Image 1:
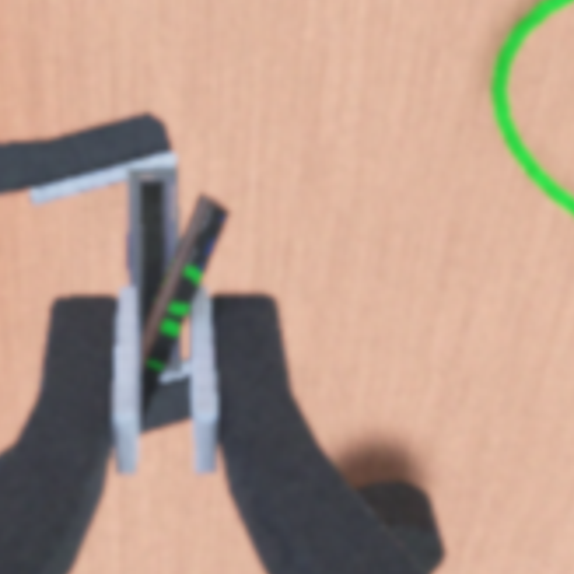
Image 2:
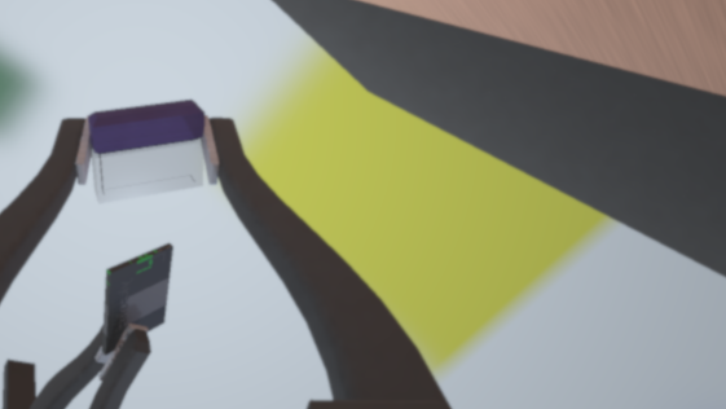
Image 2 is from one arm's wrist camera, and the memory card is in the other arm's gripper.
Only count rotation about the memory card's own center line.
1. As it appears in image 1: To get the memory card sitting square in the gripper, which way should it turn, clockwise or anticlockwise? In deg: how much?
22.8° anticlockwise
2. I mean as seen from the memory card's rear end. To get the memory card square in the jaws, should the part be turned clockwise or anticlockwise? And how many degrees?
22.8° anticlockwise
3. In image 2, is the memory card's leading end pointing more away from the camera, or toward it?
toward
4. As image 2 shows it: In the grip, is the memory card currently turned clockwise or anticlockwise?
anticlockwise
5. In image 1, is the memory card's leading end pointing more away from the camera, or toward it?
away
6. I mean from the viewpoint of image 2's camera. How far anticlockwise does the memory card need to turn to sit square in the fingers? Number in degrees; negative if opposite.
-22.8
